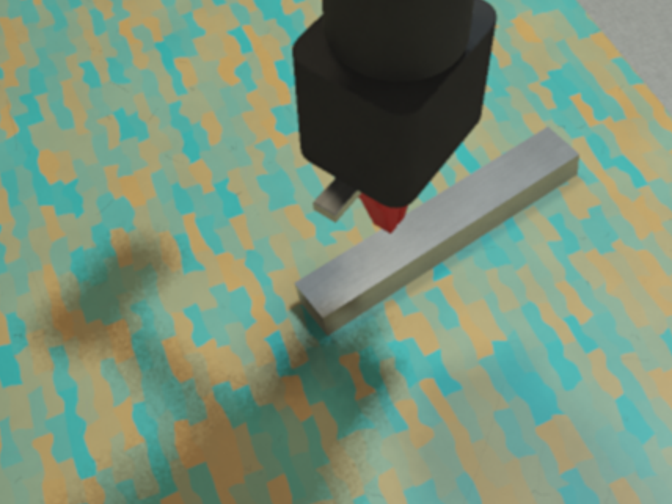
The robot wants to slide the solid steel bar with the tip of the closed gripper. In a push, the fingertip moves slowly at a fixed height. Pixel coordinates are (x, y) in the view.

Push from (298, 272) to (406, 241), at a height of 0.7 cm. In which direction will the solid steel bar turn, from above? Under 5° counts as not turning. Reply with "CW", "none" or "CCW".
CCW
